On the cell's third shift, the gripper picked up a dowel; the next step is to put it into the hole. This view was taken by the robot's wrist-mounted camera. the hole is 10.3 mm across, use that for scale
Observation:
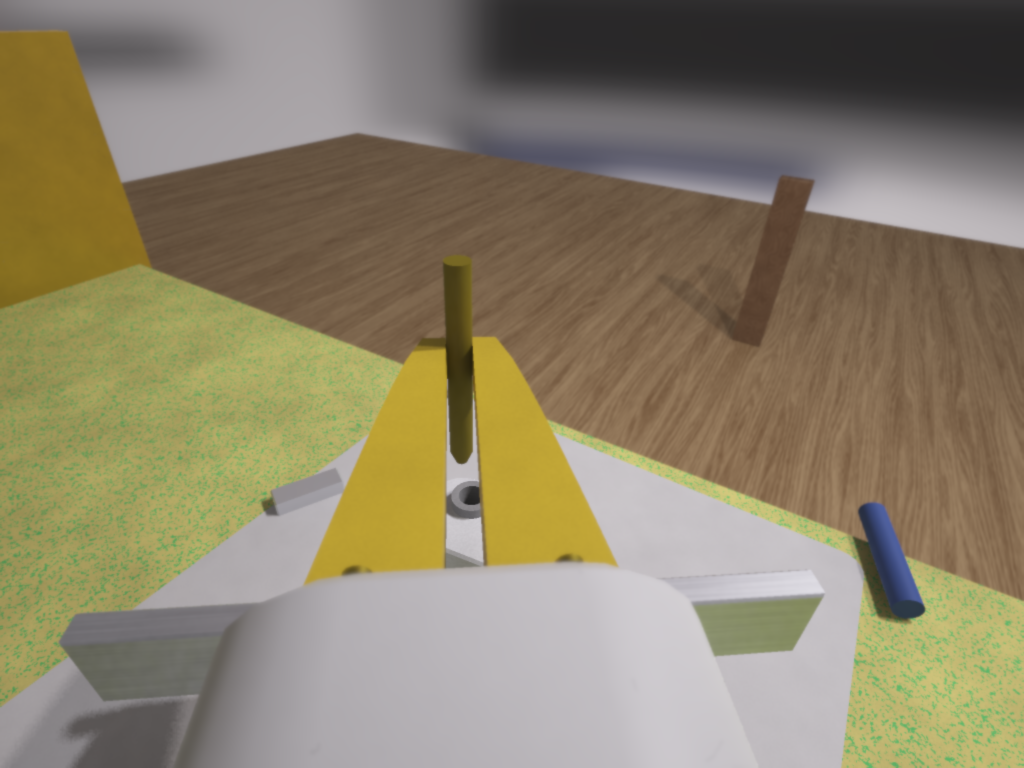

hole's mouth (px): (471,495)
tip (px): (461,460)
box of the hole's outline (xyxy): [458, 485, 485, 505]
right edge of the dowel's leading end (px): (467,460)
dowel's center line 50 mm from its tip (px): (459,343)
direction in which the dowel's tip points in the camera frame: [-0.03, 0.82, 0.57]

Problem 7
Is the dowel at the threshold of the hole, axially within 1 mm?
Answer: no
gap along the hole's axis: 18.3 mm
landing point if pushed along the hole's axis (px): (462,495)
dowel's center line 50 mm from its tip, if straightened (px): (458,344)
